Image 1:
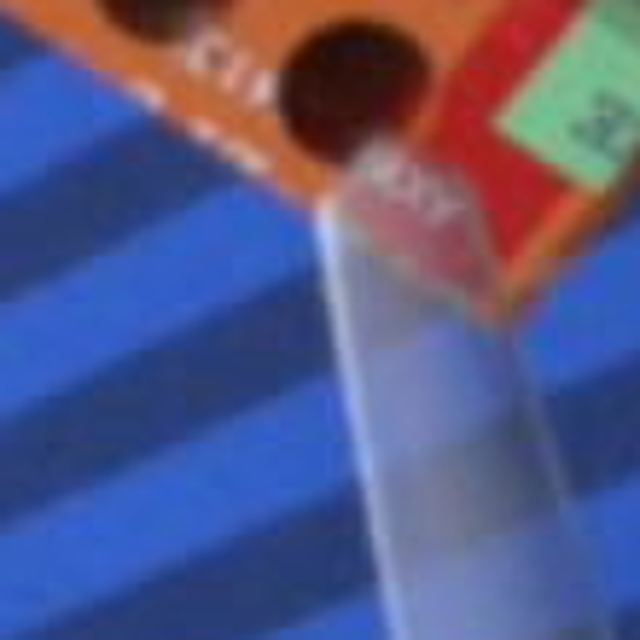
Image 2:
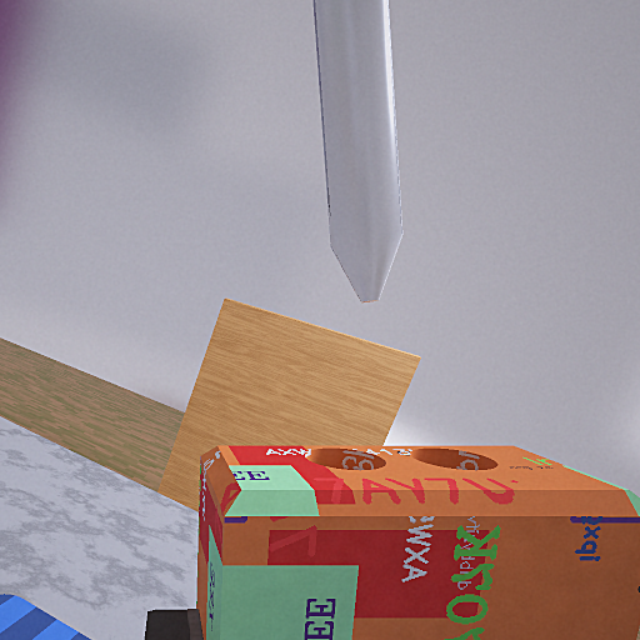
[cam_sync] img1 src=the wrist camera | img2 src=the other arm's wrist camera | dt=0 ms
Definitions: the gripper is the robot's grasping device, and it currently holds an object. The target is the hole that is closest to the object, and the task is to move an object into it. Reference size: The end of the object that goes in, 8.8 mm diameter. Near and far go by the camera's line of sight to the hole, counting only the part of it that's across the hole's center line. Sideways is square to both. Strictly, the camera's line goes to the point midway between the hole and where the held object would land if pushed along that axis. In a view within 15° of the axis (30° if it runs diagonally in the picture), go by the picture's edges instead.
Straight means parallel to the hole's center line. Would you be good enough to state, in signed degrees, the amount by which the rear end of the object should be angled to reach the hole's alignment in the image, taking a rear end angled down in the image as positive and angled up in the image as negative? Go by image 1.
-10°

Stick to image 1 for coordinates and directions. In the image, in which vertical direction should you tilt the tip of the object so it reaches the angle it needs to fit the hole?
Down

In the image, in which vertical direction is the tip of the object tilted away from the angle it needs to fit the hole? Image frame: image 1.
Up

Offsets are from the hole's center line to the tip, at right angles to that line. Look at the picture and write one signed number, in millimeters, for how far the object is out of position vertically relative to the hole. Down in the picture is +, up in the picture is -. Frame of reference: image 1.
-1.3 mm

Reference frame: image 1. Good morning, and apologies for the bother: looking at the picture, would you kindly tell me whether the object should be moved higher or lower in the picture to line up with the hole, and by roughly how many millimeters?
Lower, by 1.3 mm

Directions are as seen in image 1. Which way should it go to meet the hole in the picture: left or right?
Right

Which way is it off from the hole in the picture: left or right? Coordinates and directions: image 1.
Left

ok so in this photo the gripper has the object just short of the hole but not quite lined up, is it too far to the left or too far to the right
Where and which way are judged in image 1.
too far to the left
